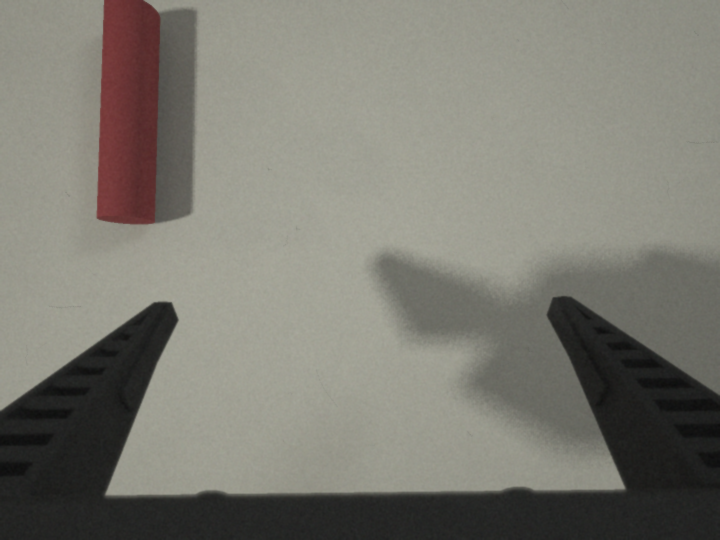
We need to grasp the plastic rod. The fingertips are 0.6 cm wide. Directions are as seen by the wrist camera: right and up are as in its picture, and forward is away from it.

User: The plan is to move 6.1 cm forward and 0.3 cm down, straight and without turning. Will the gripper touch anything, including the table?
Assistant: Yes.
